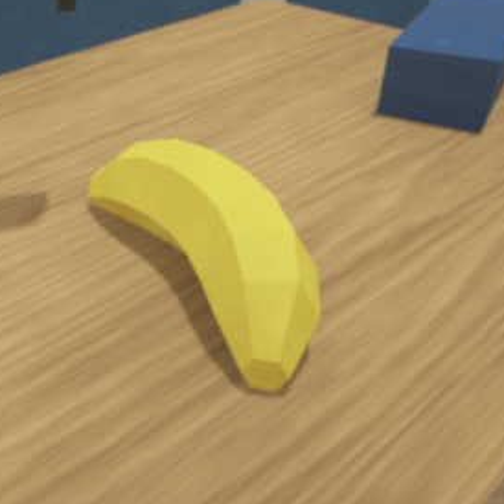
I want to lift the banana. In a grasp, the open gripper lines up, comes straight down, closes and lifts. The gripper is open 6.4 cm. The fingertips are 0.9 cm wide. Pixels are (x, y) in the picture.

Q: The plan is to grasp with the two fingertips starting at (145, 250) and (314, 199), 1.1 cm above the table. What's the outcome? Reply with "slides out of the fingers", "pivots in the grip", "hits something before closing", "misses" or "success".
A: success
